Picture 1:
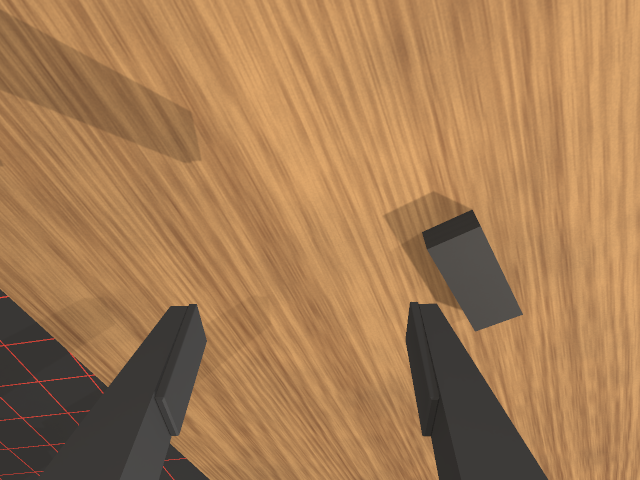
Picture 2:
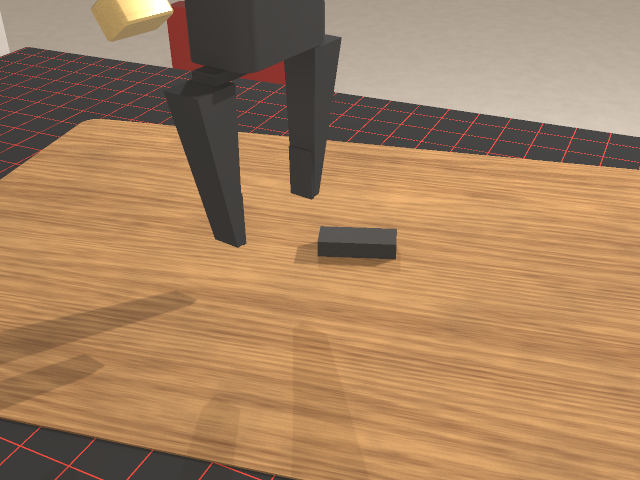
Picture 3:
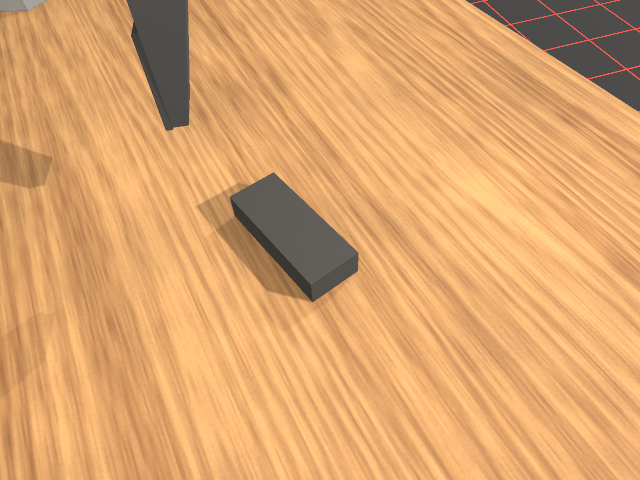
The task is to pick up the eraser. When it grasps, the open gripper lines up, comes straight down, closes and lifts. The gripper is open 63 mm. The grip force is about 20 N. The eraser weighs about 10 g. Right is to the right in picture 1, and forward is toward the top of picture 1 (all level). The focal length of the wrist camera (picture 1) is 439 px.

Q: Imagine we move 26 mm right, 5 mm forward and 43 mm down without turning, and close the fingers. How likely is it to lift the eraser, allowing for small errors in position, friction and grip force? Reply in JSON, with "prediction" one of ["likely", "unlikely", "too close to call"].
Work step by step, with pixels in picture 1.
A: Open fingertips: (295, 230) and (462, 228)
Their height above the table: 7 mm
Way in: a finger hits the eraser at (466, 231).
Answer: {"prediction": "unlikely"}

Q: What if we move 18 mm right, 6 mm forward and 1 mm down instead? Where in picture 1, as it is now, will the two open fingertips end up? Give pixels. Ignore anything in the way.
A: (258, 305) and (468, 303)

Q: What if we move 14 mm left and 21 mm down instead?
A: (176, 277) and (358, 275)

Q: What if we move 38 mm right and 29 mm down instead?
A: (327, 264) and (503, 261)

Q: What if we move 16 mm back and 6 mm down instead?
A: (214, 341) and (399, 340)

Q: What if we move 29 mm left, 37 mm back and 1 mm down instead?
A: (138, 390) and (312, 390)

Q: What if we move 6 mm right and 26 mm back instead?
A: (230, 375) and (414, 374)

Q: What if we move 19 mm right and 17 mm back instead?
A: (268, 359) and (460, 358)

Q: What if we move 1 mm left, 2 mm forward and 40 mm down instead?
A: (224, 242) and (390, 239)
